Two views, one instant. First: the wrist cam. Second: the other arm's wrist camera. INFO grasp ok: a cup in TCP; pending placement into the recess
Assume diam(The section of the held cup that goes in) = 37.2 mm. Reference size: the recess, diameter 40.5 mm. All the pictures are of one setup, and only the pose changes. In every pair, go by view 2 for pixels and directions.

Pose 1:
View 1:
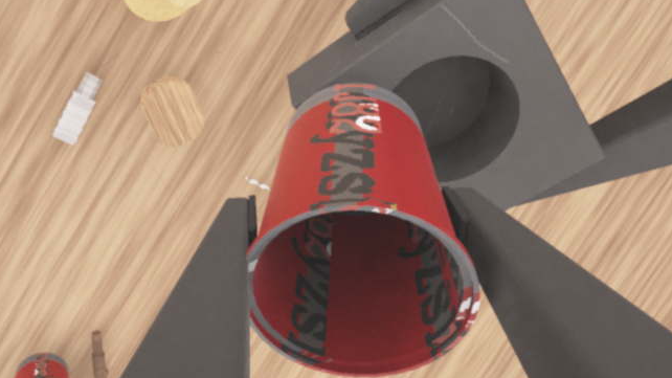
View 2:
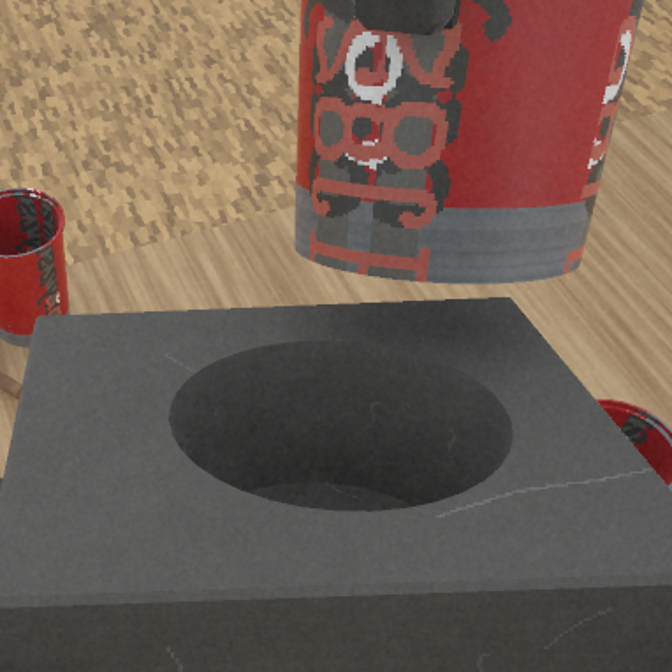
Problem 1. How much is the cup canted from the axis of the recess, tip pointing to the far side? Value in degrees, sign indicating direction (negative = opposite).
-9

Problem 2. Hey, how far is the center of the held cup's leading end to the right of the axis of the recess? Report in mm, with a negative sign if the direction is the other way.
9.7
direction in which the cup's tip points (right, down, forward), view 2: [0.00, 0.90, 0.43]
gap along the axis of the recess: 10.7 mm

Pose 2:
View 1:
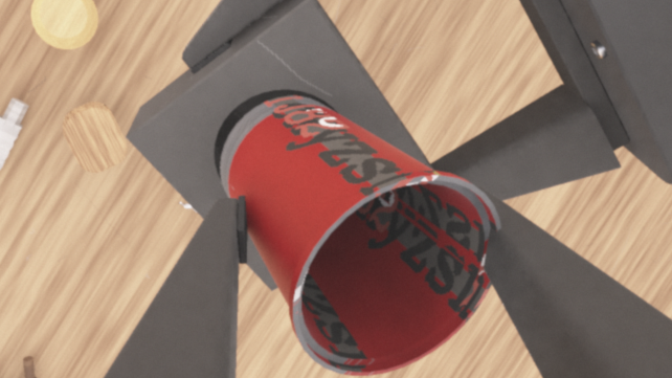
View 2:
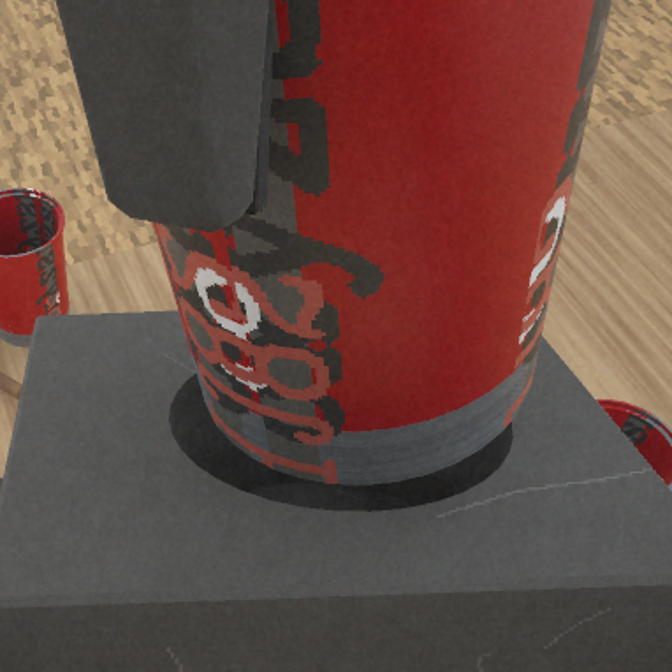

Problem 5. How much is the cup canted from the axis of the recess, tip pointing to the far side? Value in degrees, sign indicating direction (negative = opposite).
18

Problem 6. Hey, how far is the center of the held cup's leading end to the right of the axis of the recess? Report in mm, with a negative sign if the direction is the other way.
2.3
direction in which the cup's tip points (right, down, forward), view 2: [0.21, 0.62, 0.75]
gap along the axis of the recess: 8.1 mm

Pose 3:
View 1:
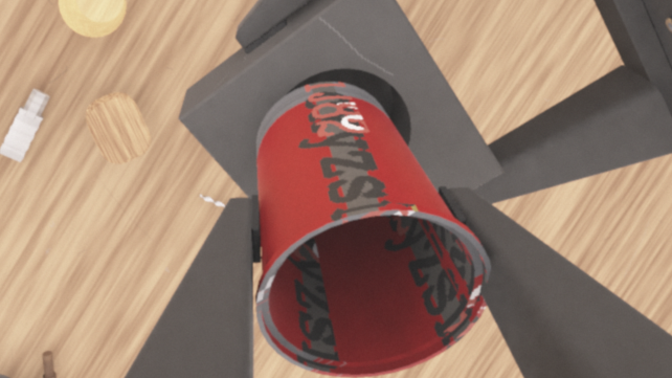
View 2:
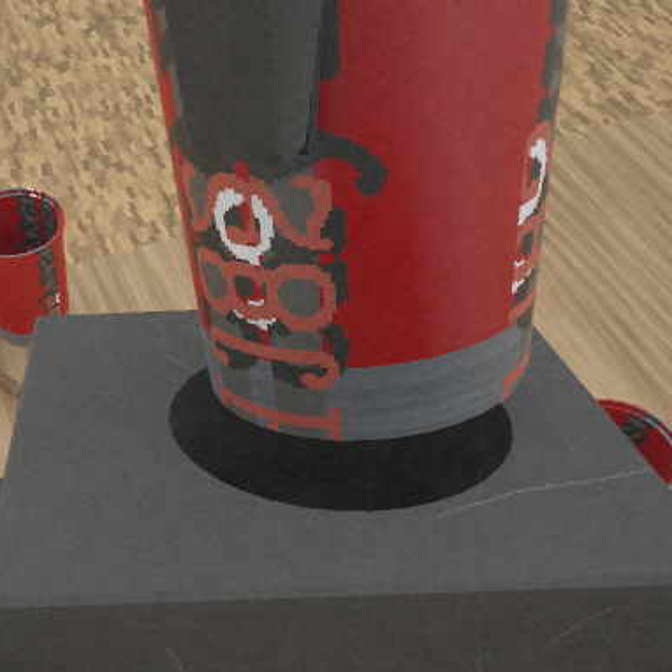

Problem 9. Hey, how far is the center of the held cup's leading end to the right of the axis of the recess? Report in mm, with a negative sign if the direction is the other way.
2.6
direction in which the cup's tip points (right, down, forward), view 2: [0.16, 0.83, 0.53]
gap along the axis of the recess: 5.1 mm

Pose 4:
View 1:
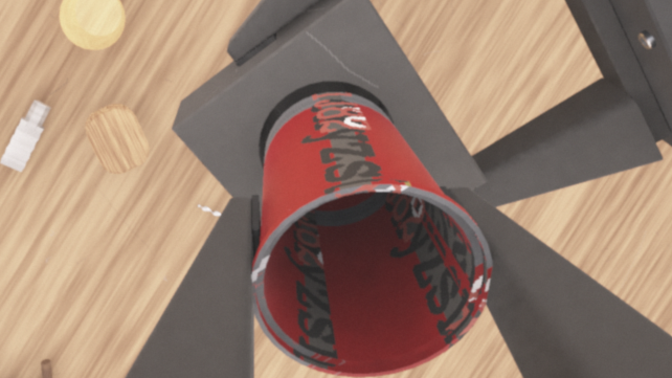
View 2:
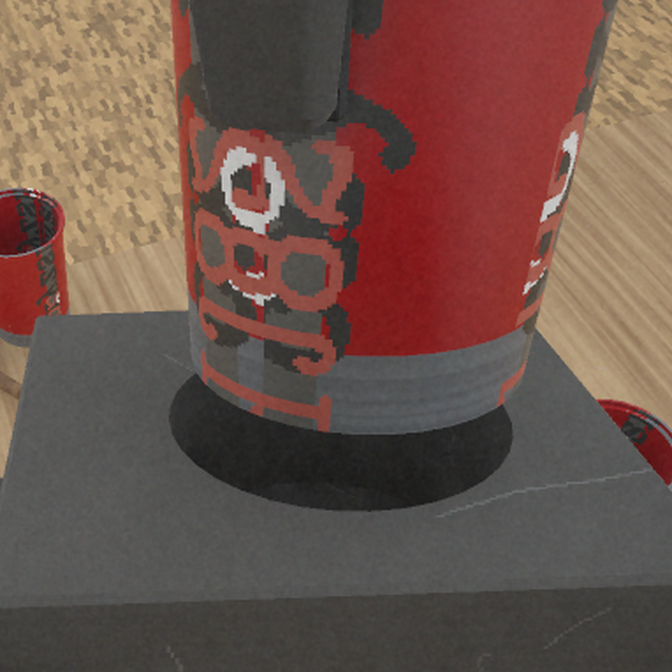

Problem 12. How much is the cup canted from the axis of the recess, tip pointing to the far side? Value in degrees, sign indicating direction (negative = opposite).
0

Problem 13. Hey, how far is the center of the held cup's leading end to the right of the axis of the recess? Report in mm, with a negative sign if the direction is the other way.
1.3
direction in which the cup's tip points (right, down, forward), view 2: [0.04, 0.83, 0.55]
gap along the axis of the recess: 8.7 mm
